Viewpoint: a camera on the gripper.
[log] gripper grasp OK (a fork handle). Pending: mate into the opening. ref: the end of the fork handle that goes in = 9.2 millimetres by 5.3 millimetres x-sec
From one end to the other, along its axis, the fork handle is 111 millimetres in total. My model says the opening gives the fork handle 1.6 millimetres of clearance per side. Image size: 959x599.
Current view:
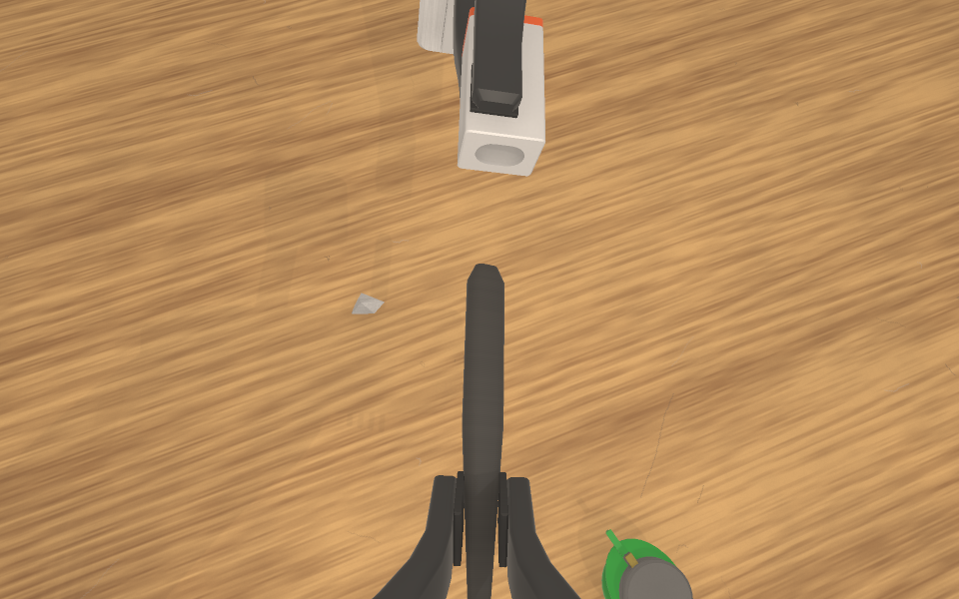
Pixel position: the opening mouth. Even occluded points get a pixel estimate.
(499, 155)
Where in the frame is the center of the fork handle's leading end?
(486, 267)
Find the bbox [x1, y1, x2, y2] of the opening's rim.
[475, 144, 524, 166]
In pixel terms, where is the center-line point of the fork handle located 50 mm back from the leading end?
(481, 493)
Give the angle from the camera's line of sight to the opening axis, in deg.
54.6°
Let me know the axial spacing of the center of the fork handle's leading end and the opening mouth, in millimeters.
29 mm
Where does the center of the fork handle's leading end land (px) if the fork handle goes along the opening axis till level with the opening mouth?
(488, 161)
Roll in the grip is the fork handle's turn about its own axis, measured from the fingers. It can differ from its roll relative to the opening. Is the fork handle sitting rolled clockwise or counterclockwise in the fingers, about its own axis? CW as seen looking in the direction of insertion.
Clockwise
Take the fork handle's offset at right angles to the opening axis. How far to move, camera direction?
3 mm toward the camera.
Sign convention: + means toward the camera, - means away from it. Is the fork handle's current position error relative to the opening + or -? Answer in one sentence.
The error is -.
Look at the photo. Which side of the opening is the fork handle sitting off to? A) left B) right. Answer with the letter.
A
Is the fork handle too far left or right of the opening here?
left
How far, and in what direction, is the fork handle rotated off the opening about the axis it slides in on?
14.8 degrees clockwise
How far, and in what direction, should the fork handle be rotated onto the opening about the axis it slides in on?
14.8 degrees counterclockwise
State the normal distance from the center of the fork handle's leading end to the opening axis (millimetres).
4 mm
